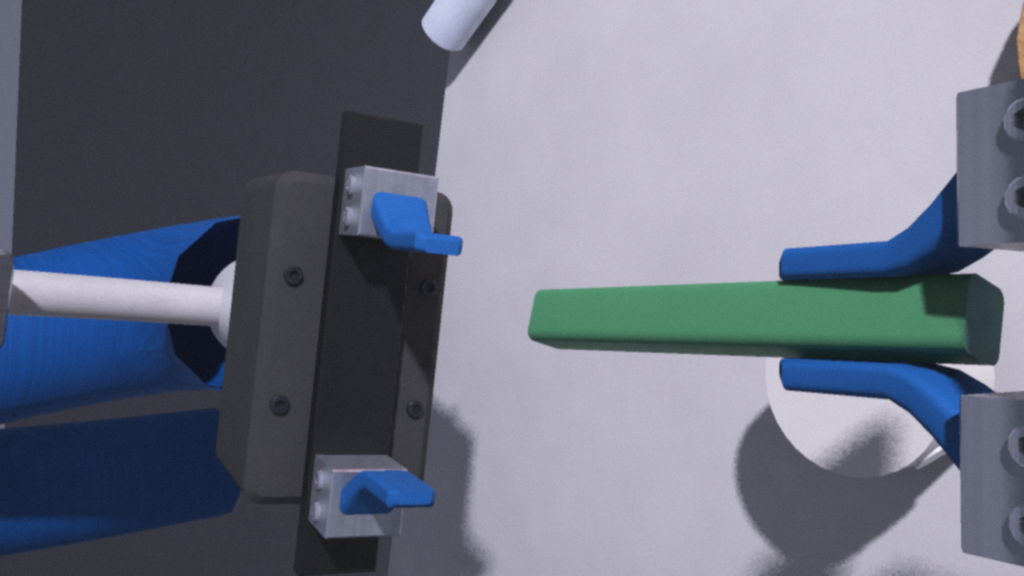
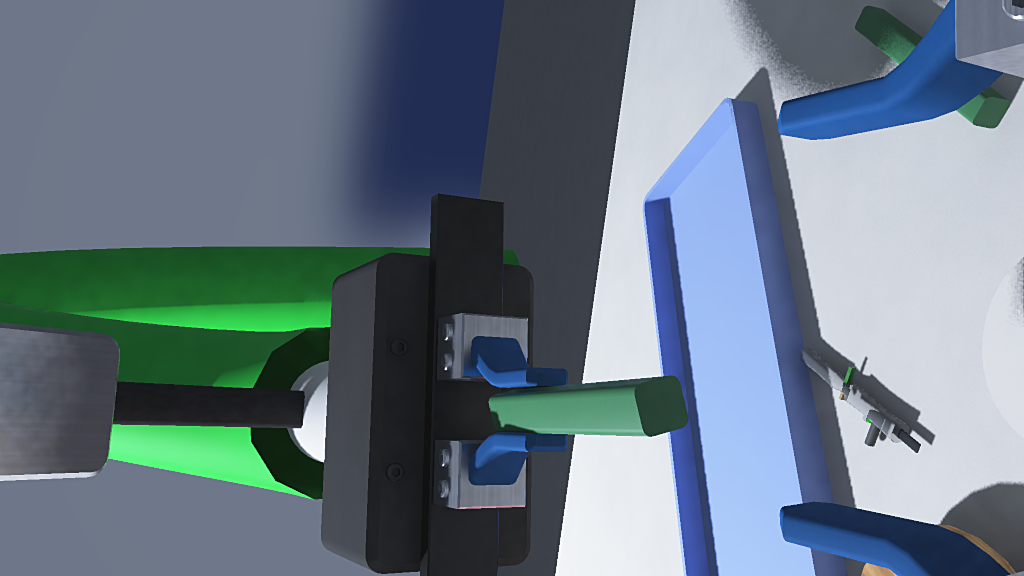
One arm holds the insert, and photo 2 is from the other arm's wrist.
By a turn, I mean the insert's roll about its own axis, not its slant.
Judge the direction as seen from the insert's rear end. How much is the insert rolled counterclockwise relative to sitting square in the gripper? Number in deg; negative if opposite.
-15
